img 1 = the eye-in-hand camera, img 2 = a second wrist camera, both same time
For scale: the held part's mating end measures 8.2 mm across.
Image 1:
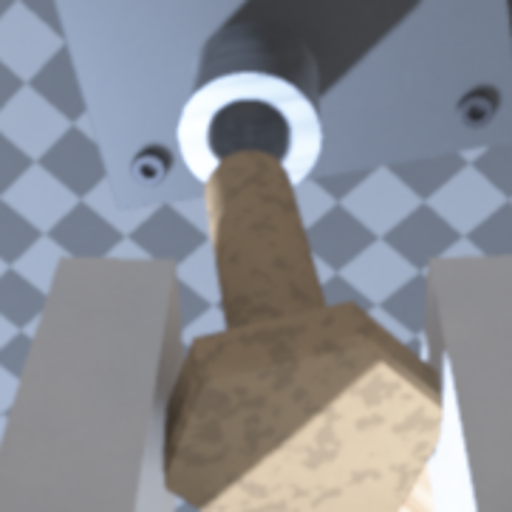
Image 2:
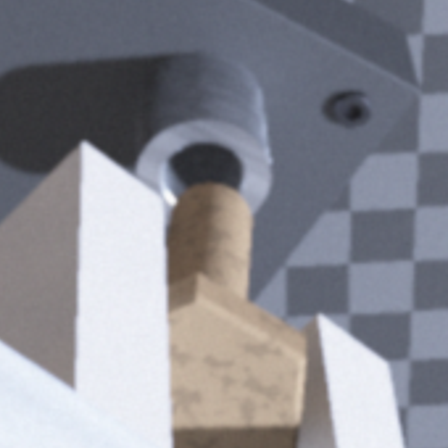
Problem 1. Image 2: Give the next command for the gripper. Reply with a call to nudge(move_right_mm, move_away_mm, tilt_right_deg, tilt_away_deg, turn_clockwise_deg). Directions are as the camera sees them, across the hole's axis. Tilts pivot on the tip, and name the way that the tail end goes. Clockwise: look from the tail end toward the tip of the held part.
nudge(-0.5, 0.7, 5, 8, 0)
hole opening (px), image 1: (250, 137)
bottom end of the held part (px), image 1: (248, 188)
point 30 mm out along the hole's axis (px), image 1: (235, 319)
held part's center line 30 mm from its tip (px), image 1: (297, 411)
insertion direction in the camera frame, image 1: [-0.03, -0.34, 0.94]
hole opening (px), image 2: (203, 177)
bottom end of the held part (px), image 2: (210, 220)
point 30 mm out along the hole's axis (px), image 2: (214, 358)
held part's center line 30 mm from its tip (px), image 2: (193, 379)
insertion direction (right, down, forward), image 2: [-0.01, -0.59, 0.81]
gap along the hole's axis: 9 mm
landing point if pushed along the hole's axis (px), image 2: (207, 172)
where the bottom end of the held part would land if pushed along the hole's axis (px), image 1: (251, 144)
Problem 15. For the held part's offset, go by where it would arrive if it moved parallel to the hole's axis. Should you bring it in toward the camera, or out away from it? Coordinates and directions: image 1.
In toward the camera
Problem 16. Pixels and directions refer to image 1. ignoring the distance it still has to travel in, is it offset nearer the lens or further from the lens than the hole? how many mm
further from the lens, 1 mm
